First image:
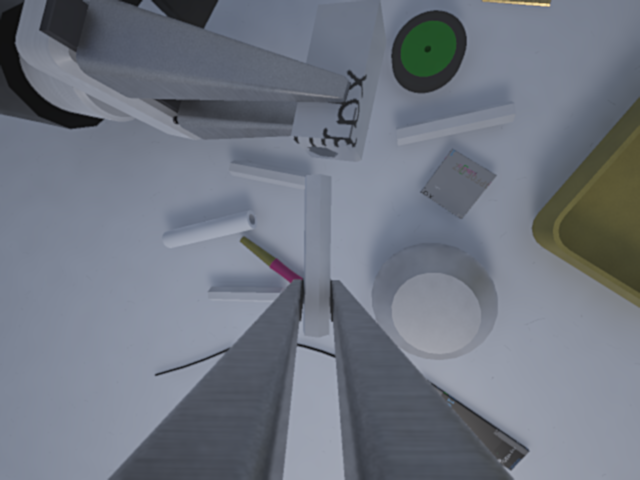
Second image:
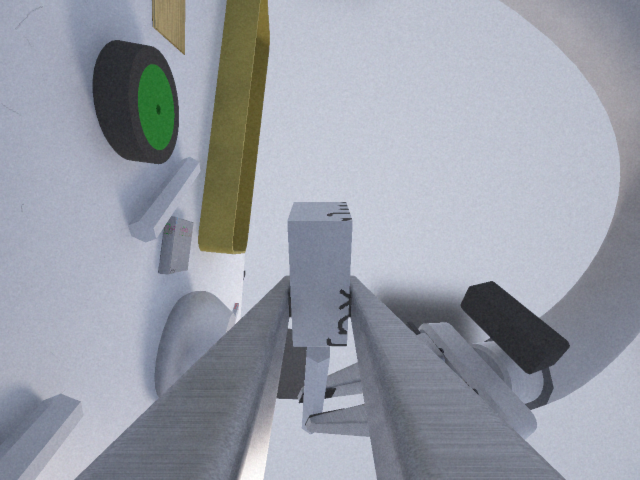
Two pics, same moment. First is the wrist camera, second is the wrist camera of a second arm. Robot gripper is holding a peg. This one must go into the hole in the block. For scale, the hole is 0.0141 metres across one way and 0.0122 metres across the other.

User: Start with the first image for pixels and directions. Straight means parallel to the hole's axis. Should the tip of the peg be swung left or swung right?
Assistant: It should be swung right.
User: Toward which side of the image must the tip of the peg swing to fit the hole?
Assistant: Right
